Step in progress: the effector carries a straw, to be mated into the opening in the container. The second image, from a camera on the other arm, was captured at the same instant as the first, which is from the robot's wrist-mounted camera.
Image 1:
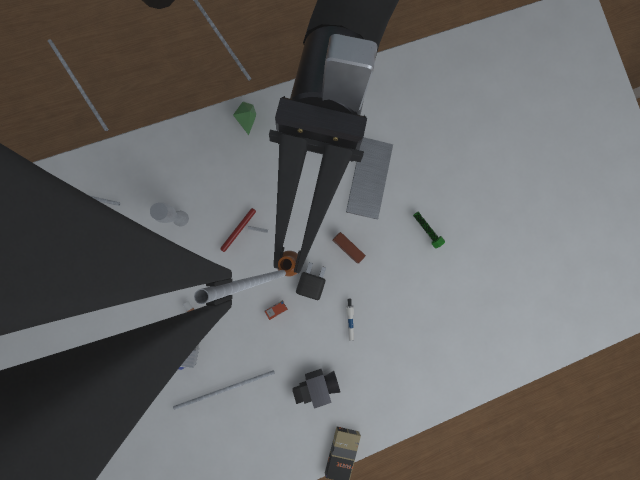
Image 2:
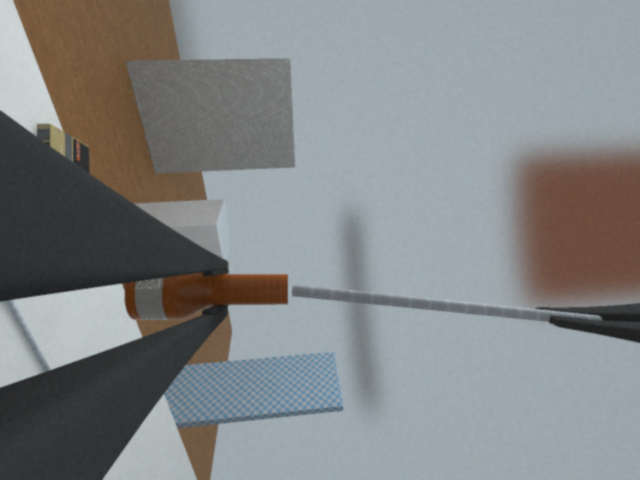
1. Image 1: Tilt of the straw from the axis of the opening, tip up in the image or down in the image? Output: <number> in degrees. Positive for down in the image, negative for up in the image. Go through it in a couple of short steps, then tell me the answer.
Tip at (282, 273)
50 mm back along its center line: (268, 277)
If it were straight, that would be at (276, 276)
The difference has a component of 0.6 px down in the image
At about 1.48 px/mm, that's 0.6 / 1.48 = 0.4 mm
Its back end leans asin(0.4 / 50) = 0° that way
So: 0
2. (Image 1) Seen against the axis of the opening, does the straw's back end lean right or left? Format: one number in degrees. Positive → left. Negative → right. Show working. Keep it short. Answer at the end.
Tip at (282, 273)
50 mm back along its center line: (268, 277)
If it were straight, that would be at (276, 276)
The difference has a component of 8.3 px left
At about 1.48 px/mm, that's 8.3 / 1.48 = 5.6 mm
Its back end leans asin(5.6 / 50) = 6° that way, so its tip points right
So: 6
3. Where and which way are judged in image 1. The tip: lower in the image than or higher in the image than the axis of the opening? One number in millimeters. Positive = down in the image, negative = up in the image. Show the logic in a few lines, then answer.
Tip at (282, 273), opening at (286, 264)
Gap along the axis ≈ 2.0 mm
Pushed straight in, it lands at (282, 273)
Its miss has a component of 8.5 px down in the image
Scale that way ≈ 1.21 px/mm
Offset = 8.5 / 1.21 = 7.0 mm
So: 7.0
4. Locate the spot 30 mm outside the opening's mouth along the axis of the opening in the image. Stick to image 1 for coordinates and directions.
(283, 265)
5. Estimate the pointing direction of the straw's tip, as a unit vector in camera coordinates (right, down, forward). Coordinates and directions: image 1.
[0.08, 0.04, 1.00]
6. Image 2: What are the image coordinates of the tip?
(292, 290)
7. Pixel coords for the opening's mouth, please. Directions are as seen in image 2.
(288, 289)
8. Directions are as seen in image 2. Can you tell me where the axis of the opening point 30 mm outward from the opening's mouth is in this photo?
(355, 288)
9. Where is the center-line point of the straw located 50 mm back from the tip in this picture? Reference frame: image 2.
(396, 300)
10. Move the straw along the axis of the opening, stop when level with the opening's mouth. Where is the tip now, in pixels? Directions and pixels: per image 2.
(288, 290)
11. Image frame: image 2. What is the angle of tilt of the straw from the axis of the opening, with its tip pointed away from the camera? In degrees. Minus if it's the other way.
-2
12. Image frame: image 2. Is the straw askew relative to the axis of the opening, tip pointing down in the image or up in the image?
Up
